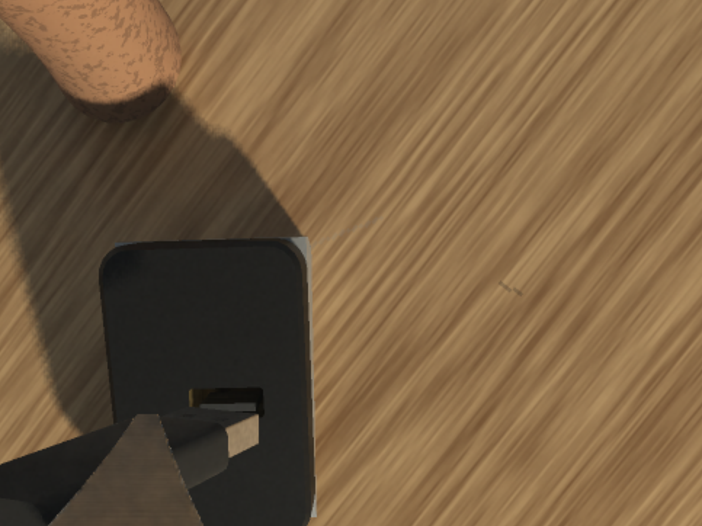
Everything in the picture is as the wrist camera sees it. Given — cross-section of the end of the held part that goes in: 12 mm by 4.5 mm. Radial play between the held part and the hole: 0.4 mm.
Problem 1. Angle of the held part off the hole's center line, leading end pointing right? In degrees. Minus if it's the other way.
19

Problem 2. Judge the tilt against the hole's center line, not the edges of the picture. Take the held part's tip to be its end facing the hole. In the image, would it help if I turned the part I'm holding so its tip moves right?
No

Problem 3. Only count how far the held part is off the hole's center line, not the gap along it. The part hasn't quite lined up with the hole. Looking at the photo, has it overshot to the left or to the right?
It has overshot to the right.

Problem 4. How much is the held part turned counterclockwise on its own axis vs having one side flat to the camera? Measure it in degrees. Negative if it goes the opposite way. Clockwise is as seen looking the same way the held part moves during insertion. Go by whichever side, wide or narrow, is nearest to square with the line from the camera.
-26

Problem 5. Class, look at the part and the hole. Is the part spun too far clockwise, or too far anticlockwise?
clockwise

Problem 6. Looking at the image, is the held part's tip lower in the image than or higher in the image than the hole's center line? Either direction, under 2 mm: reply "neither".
neither

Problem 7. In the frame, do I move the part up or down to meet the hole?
down

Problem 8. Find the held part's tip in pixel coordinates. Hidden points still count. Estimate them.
[223, 424]

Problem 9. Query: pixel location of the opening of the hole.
[226, 403]

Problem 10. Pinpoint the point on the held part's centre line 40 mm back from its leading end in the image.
[53, 497]

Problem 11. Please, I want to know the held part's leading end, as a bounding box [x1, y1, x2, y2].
[187, 406, 259, 443]

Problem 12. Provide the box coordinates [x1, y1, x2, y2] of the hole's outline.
[188, 387, 264, 419]

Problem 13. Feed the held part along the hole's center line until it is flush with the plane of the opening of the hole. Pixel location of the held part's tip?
[242, 397]

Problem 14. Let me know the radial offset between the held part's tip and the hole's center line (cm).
0.29 cm
